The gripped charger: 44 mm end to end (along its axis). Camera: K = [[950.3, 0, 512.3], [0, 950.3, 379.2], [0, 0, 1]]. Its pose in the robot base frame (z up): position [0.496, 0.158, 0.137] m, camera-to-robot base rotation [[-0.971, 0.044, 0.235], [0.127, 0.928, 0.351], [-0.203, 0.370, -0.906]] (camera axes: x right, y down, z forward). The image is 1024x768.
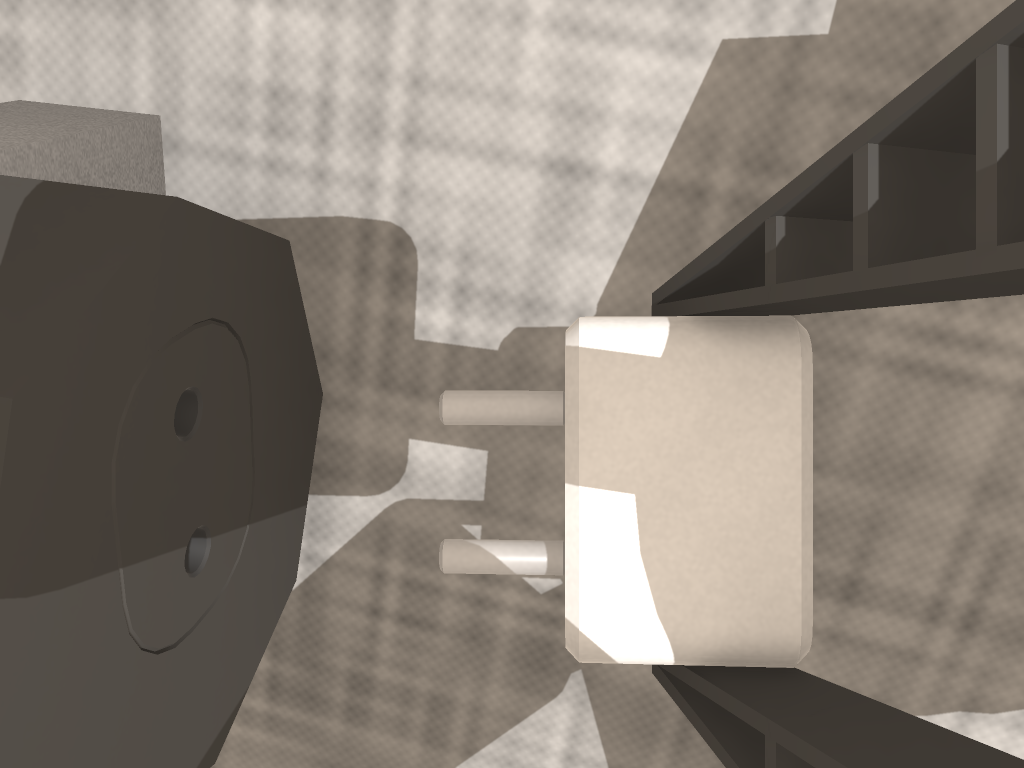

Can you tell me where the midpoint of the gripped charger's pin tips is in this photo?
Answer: (441,481)
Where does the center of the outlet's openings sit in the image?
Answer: (193,484)
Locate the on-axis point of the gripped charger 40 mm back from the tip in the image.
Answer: (758,484)
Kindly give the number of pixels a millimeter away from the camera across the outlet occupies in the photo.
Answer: 3.9
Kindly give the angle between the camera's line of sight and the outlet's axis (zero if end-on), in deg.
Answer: 63.6°
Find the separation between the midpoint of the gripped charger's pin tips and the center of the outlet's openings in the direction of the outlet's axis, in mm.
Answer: 27.8 mm
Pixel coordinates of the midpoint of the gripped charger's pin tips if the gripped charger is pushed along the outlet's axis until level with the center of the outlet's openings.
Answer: (239,448)
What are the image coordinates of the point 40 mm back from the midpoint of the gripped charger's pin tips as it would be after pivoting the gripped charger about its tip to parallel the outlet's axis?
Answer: (758,535)
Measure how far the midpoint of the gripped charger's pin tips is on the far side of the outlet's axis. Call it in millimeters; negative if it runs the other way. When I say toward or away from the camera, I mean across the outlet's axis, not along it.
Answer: 10.6
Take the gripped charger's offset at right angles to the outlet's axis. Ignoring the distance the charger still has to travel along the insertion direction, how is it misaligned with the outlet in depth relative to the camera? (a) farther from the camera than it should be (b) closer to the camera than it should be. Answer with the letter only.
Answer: a
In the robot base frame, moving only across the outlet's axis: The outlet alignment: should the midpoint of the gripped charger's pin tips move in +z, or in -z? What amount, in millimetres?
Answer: +z, 11.9 mm
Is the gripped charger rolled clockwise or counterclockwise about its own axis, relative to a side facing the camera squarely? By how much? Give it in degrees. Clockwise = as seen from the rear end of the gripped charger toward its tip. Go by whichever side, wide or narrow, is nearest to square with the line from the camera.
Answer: Counterclockwise, 6.2°
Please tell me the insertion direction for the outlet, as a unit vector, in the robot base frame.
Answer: [0.98, -0.20, 0.00]
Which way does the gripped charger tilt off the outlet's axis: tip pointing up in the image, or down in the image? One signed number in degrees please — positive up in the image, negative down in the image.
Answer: -9.0
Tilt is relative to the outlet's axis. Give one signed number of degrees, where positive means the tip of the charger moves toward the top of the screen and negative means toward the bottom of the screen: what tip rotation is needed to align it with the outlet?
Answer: 9.0
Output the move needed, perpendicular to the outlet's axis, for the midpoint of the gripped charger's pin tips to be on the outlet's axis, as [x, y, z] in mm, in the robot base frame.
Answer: [-0.2, -0.8, 11.9]
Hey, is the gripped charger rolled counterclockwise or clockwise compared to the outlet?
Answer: Clockwise
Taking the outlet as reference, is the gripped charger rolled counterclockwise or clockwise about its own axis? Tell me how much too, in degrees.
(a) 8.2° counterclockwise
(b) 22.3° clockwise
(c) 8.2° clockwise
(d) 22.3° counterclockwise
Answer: b
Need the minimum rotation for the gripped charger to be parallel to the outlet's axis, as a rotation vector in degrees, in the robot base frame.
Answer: [1, 7, -6]
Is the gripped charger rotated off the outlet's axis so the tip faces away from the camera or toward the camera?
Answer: Toward
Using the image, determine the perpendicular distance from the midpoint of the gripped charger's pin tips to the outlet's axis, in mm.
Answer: 11.9 mm
